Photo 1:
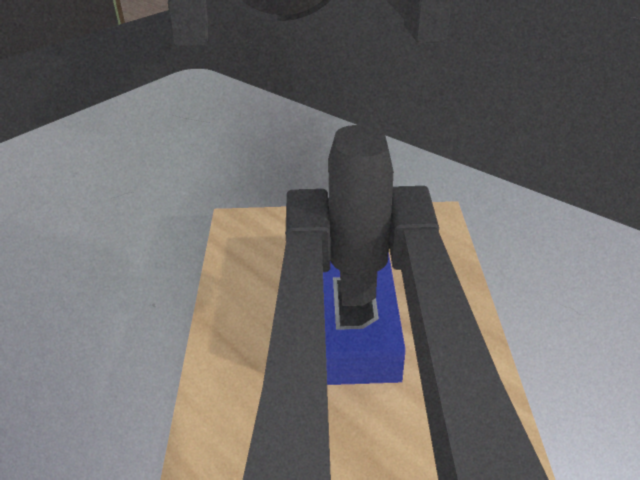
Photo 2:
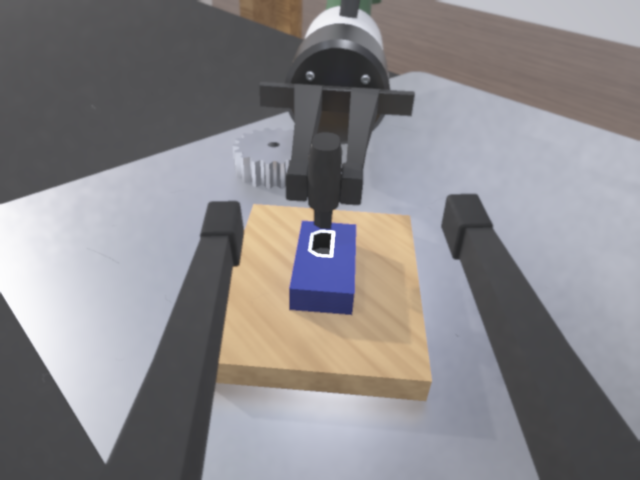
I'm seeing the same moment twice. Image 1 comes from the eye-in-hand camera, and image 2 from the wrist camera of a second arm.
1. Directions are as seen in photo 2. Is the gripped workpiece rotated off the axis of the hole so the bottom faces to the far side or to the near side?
Far side
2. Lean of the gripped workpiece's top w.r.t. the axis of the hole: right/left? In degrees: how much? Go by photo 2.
Left, 1°
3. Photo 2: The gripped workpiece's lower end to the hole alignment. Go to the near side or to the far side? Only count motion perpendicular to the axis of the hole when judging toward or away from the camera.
Near side
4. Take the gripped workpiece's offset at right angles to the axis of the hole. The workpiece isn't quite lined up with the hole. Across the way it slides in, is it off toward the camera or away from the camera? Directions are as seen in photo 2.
away
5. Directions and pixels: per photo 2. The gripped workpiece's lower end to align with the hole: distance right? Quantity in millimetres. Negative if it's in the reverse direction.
-0.2
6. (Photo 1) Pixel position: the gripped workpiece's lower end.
x=357, y=283
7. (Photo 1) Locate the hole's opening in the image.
x=355, y=301
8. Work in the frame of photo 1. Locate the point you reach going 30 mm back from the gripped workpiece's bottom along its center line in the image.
x=359, y=179
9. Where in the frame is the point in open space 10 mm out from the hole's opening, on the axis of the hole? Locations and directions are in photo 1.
x=355, y=274
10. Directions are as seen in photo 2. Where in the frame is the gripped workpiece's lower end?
x=323, y=217
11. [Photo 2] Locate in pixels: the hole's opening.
x=321, y=243
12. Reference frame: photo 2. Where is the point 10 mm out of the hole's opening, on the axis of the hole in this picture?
x=322, y=225
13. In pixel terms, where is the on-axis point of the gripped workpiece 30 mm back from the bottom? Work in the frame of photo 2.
x=325, y=161
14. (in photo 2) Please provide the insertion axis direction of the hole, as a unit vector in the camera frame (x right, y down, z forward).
[-0.04, 0.79, 0.61]
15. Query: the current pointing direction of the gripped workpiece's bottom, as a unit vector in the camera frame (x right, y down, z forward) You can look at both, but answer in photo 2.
[-0.02, 0.76, 0.65]
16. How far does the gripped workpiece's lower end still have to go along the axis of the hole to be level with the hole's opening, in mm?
11.0 mm
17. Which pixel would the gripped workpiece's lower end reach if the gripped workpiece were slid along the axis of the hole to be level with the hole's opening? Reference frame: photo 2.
x=322, y=236
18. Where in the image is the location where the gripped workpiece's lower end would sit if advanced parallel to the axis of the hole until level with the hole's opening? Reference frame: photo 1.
x=356, y=314
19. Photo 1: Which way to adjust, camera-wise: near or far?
Far.
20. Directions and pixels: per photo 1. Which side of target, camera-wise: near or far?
Near.
